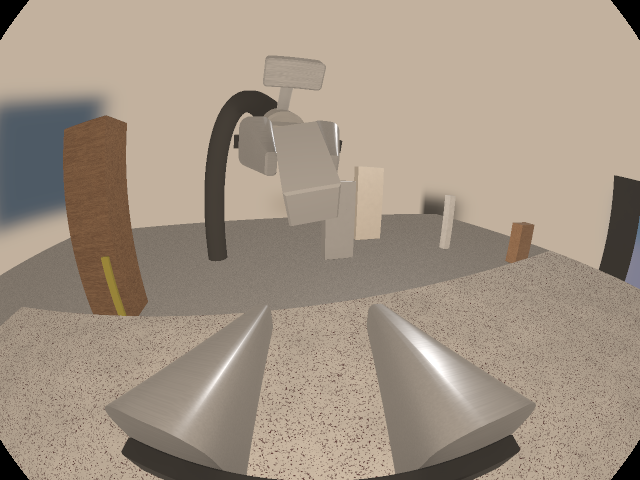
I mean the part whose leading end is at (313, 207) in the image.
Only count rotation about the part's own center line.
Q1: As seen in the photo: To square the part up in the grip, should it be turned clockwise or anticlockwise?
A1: Clockwise
